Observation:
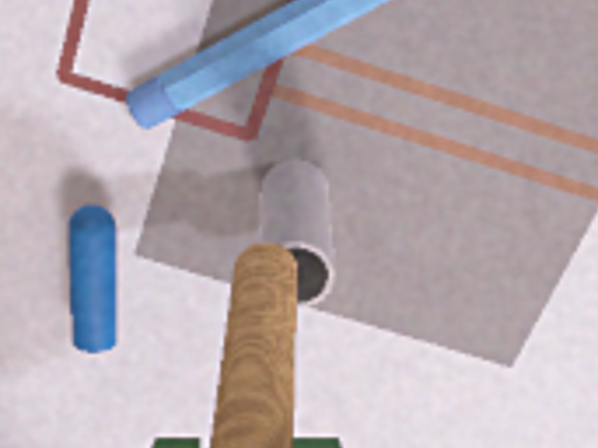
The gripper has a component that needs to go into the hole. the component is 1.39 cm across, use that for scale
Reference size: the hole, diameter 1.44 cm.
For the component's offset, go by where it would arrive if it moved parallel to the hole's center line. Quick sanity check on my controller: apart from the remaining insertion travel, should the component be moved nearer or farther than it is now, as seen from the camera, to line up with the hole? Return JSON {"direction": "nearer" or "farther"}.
{"direction": "farther"}

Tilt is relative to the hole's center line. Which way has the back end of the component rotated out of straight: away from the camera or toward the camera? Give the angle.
Toward the camera, 2°

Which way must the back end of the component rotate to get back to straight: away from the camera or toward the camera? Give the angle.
Away from the camera, 2°

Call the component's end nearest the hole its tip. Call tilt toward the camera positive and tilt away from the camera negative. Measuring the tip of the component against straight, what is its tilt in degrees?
-2°

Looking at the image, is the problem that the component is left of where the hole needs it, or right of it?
It's left of it.
